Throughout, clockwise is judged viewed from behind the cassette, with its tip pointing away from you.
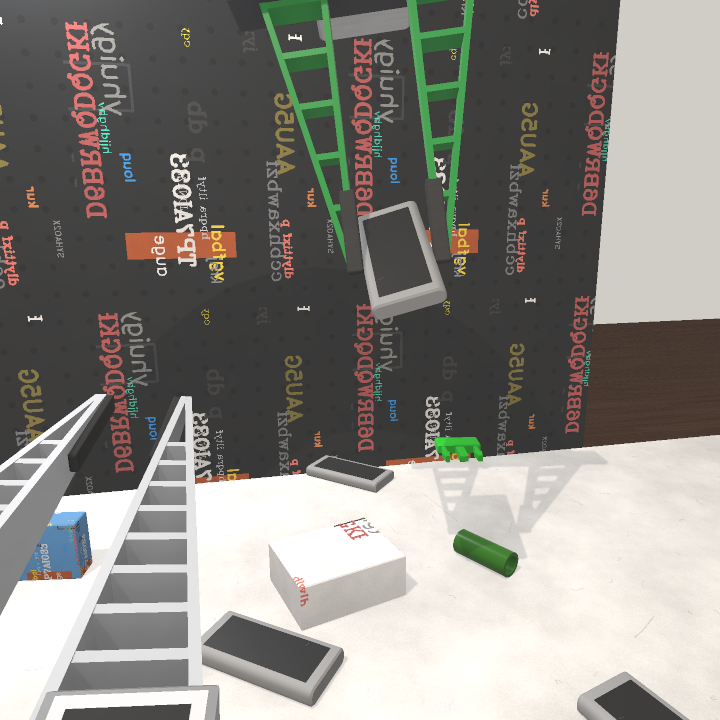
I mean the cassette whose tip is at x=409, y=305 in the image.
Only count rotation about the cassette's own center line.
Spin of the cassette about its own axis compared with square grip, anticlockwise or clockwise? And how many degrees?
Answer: Clockwise, 9°
